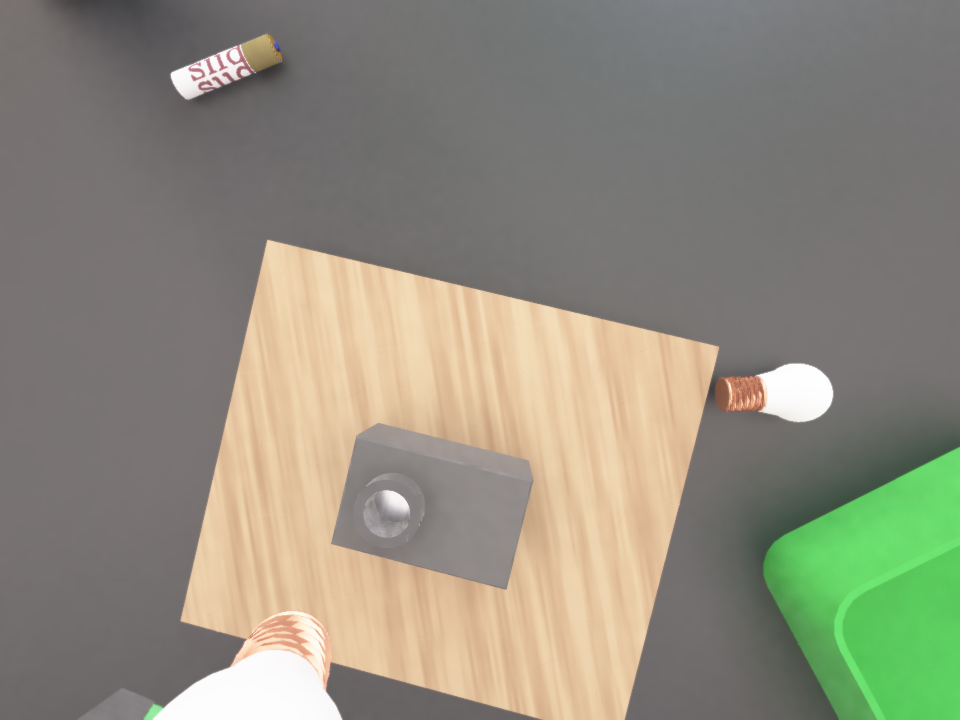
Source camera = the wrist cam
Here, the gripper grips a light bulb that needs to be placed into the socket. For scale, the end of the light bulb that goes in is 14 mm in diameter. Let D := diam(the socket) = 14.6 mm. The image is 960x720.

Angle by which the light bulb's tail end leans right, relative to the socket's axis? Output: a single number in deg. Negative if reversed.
14

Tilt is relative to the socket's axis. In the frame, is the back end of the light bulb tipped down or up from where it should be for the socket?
up

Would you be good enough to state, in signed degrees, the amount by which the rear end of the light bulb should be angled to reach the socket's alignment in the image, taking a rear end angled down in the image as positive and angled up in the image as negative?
+6°

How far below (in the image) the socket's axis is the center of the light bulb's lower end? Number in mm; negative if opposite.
-1.3

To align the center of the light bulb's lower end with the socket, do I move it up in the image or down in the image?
Down

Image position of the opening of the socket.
[386, 514]

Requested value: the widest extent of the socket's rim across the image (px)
48

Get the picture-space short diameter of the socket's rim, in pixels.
46

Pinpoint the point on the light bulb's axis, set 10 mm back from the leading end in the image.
[274, 688]

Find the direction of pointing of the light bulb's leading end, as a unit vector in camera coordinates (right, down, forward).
[-0.20, 0.09, 0.98]

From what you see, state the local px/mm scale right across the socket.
3.2

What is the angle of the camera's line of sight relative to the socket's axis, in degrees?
23

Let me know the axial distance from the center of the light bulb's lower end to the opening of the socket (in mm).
70.6

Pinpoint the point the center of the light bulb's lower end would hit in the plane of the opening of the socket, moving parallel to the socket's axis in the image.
[389, 510]

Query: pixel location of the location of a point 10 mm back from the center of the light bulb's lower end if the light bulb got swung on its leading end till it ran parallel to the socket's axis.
[256, 697]

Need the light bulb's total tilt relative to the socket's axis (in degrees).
15
